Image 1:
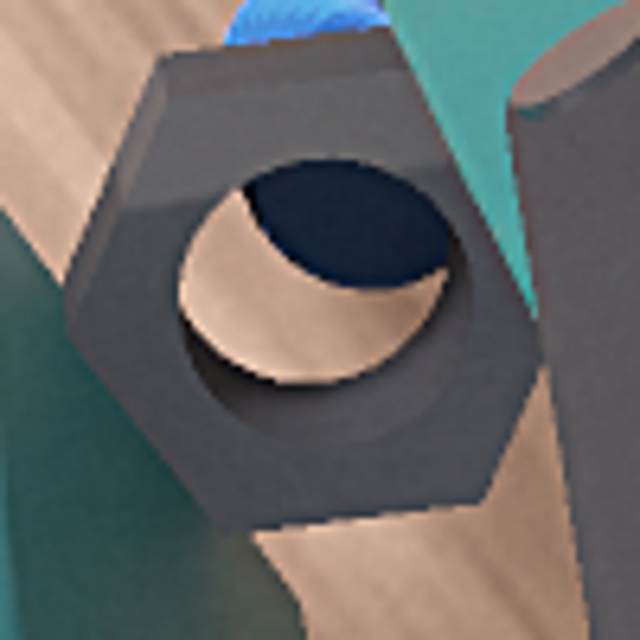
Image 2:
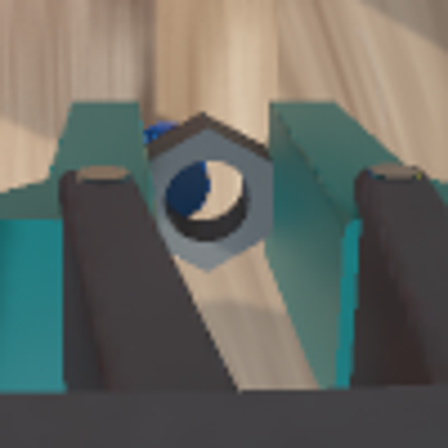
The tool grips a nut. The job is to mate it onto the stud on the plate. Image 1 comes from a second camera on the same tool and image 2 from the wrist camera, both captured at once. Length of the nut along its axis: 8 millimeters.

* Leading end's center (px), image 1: (308,246)
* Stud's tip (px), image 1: (373,168)
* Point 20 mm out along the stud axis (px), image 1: (433,319)
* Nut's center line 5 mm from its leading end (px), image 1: (318,278)
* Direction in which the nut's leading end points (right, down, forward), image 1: [0.01, -0.14, 0.99]
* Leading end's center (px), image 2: (201,181)
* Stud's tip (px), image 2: (172,186)
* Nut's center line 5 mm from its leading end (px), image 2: (204,193)
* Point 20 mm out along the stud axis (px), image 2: (183,235)
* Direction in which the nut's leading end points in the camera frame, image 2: [0.01, -0.19, 0.98]
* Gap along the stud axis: 0.4 mm
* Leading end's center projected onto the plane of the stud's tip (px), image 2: (201,180)
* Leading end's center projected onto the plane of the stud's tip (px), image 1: (307,243)

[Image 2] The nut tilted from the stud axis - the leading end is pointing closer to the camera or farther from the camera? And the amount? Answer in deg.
Closer, 1°

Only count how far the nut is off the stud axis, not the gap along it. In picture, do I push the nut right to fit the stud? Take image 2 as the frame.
No

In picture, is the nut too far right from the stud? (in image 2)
Yes

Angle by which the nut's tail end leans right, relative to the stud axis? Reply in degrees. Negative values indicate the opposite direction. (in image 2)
-1
